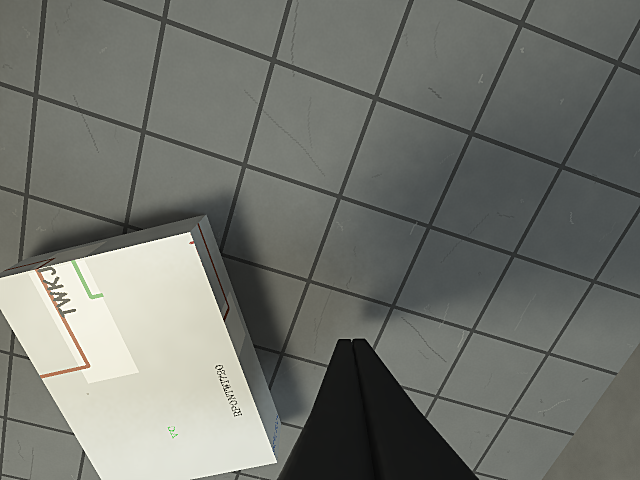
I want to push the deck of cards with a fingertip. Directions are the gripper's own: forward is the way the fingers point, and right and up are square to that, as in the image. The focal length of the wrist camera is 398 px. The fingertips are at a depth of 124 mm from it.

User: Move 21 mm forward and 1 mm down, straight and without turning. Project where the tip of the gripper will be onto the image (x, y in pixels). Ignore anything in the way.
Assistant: [346, 311]

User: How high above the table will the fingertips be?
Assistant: -9 mm

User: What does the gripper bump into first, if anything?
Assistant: The table
